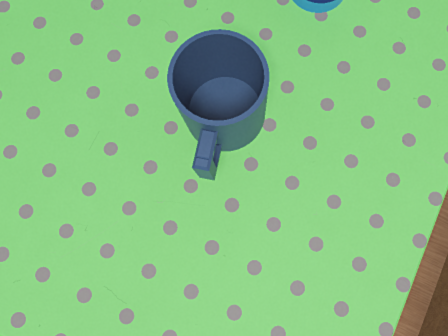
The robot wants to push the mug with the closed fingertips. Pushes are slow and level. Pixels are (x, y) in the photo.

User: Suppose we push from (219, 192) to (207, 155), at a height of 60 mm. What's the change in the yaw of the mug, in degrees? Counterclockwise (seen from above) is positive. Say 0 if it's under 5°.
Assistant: -8
